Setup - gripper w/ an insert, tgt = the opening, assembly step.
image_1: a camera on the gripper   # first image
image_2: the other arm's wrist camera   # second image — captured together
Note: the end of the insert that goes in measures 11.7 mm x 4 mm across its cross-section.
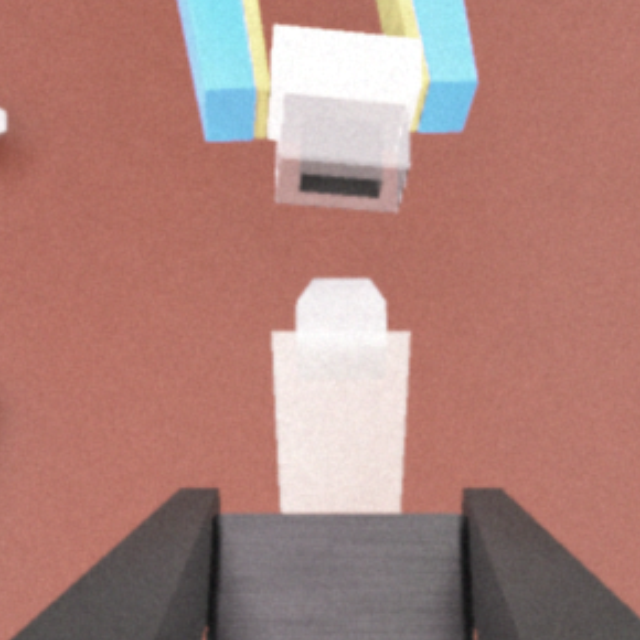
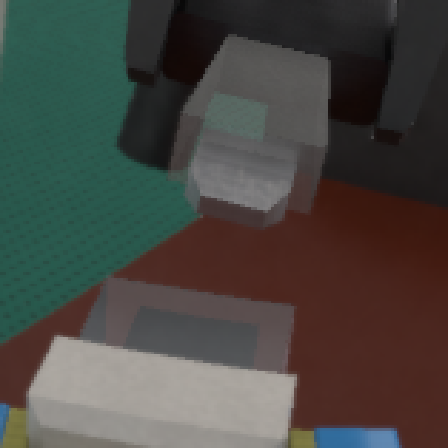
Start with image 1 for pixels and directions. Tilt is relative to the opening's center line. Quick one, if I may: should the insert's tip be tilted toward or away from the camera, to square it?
Toward

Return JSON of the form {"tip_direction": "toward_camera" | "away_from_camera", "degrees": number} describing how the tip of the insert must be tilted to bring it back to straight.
{"tip_direction": "toward_camera", "degrees": 2.4}

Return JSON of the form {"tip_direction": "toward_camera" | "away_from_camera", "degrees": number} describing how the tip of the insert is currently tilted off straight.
{"tip_direction": "away_from_camera", "degrees": 2.4}

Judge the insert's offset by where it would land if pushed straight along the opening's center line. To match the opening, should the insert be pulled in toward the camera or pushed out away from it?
Pushed out

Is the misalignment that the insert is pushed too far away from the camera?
No

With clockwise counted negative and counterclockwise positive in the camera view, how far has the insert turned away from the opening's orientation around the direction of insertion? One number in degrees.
+7.0°
